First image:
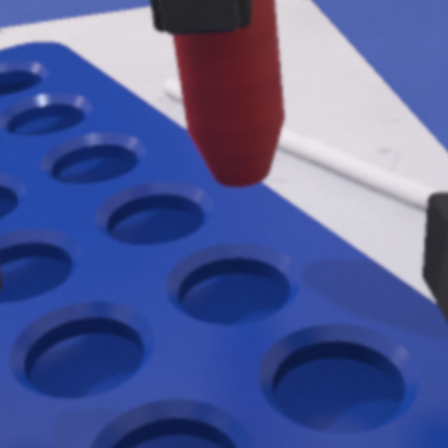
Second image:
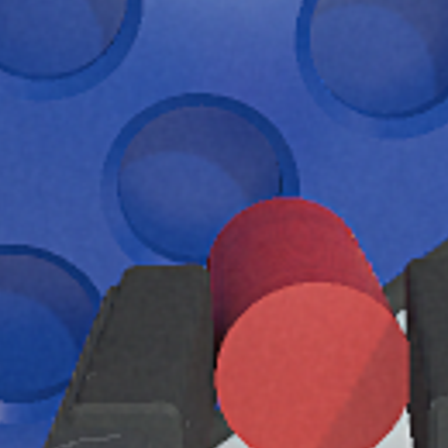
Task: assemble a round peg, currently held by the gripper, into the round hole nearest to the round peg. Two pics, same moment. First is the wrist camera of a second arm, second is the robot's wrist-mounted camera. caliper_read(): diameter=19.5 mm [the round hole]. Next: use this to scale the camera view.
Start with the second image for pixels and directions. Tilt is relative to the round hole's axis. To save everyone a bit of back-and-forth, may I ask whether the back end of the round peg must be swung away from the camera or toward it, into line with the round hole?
Away
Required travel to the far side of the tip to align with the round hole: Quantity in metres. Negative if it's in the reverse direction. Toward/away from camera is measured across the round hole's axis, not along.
-0.003
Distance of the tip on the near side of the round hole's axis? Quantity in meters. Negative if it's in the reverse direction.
-0.003
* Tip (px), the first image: (241, 173)
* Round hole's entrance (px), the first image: (233, 281)
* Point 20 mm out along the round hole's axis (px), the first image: (225, 180)
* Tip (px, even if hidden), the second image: (278, 250)
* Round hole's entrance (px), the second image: (200, 192)
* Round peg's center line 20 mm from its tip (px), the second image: (294, 307)
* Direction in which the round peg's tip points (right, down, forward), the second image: [-0.08, -0.33, 0.94]
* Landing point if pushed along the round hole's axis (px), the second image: (267, 205)
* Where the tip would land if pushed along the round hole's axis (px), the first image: (247, 255)
